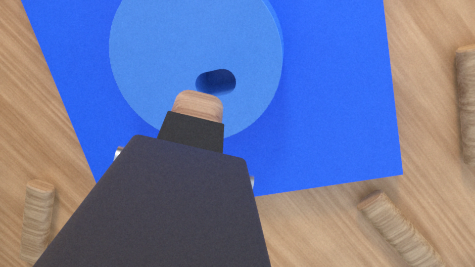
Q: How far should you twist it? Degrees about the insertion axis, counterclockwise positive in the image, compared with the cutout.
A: +29
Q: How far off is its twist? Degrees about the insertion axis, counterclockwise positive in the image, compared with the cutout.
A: -29
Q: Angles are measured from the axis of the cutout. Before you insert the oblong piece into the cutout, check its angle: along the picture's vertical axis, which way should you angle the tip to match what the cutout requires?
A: Down
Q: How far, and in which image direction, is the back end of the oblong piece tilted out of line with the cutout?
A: 7° to the right
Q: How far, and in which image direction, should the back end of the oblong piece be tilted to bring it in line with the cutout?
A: 7° to the left
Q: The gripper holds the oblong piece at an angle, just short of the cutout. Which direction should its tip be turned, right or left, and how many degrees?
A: Right, 7 degrees
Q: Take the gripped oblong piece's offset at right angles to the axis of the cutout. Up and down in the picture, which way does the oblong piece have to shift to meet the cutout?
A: Down
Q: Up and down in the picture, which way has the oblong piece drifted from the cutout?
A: Up
